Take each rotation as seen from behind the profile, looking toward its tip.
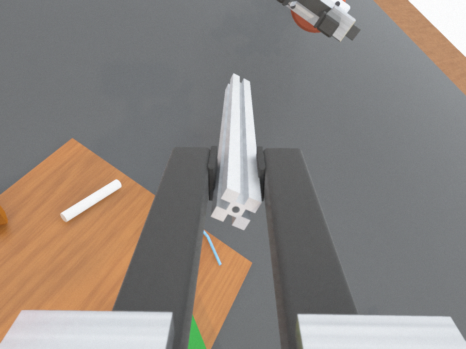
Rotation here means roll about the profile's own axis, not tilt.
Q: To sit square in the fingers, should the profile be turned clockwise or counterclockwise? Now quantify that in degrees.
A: 26° counterclockwise
